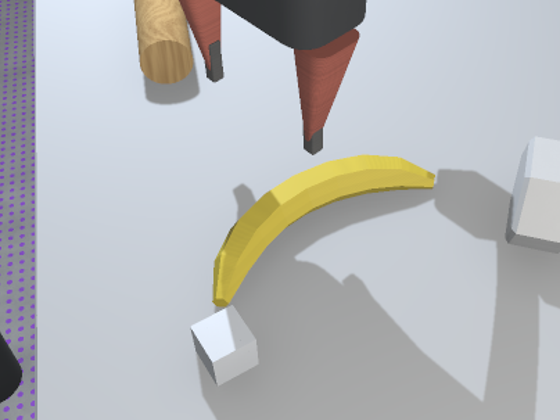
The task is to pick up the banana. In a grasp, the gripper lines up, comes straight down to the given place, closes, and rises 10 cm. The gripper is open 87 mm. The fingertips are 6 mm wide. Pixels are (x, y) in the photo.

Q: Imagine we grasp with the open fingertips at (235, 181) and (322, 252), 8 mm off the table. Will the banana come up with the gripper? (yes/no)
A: yes
